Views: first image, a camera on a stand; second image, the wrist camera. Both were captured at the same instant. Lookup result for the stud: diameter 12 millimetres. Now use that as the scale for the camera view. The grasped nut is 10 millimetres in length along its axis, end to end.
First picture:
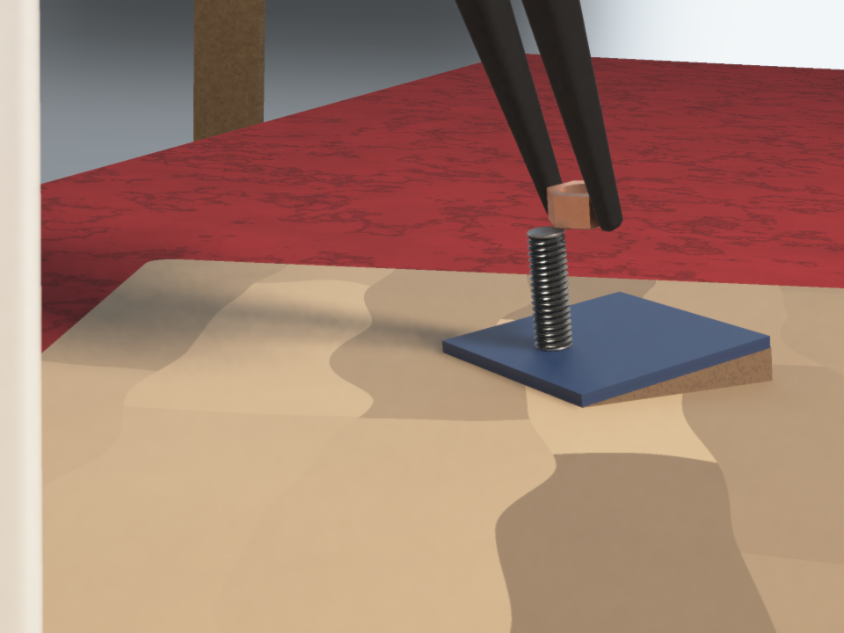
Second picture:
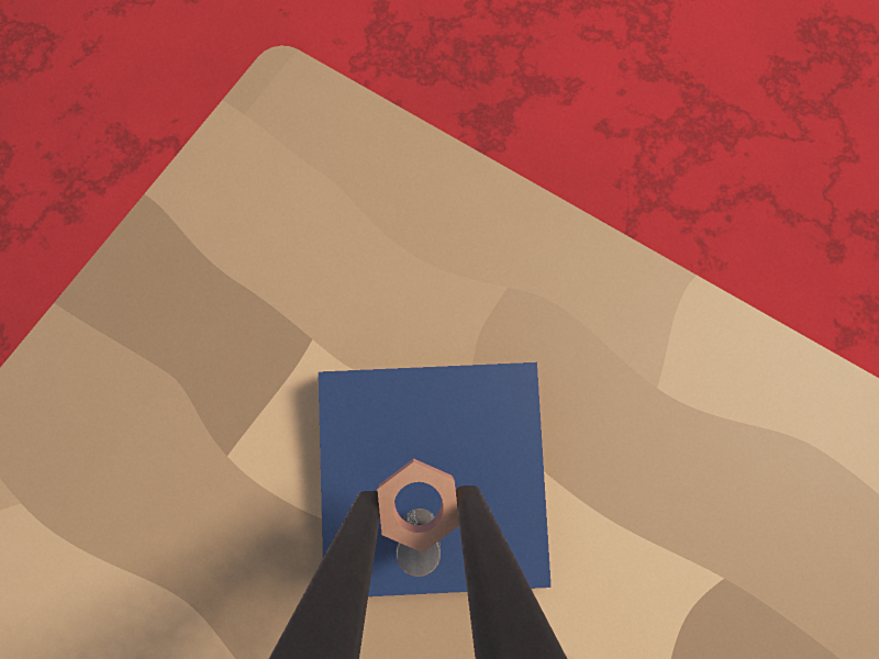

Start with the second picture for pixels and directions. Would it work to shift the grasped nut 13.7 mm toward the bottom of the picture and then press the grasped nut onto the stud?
Yes. It's already straight, so go ahead.
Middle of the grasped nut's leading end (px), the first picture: [582, 221]
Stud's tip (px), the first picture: [545, 230]
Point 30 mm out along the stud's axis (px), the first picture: [539, 132]
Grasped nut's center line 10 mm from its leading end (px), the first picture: [581, 189]
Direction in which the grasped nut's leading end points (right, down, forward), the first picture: [0.08, 0.95, 0.30]
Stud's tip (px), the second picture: [418, 554]
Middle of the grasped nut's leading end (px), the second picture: [418, 500]
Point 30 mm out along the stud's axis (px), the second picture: [416, 587]
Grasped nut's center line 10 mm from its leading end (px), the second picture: [418, 507]
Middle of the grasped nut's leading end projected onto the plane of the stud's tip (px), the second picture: [418, 500]
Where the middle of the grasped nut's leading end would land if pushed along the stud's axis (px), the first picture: [582, 222]
